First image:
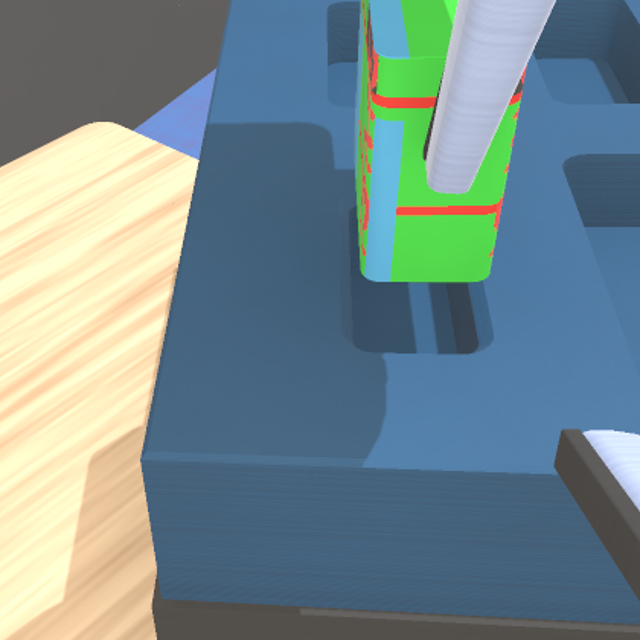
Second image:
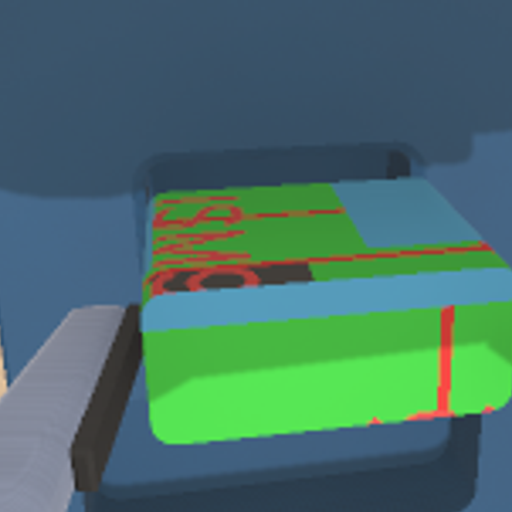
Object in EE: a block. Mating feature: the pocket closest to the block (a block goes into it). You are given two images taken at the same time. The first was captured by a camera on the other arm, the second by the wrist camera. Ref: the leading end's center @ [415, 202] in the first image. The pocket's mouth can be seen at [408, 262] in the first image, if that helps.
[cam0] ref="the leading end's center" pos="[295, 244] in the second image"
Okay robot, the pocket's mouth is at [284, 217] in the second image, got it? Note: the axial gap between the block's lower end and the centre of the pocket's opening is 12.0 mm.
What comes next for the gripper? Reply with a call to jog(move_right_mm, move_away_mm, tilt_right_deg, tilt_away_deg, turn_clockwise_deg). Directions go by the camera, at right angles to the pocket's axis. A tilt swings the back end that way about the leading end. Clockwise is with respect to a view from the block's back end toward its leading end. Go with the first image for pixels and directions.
jog(0.0, 0.0, 0, 1, 0)
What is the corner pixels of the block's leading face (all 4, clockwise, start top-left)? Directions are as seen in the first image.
[353, 138], [459, 136], [492, 283], [361, 282]
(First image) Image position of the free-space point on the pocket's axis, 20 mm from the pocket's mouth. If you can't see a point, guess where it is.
[420, 158]
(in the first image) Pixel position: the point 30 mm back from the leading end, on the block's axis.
[434, 20]
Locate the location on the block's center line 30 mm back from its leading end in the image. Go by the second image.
[331, 338]
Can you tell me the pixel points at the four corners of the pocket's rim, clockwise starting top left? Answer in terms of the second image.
[143, 166], [414, 152], [410, 263], [153, 282]
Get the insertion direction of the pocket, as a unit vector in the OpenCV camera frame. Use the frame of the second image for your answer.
[-0.19, -0.36, 0.91]
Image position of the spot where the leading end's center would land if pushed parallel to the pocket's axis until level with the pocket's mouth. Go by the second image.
[284, 217]
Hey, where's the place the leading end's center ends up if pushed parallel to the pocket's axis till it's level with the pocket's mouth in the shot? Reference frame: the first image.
[408, 262]
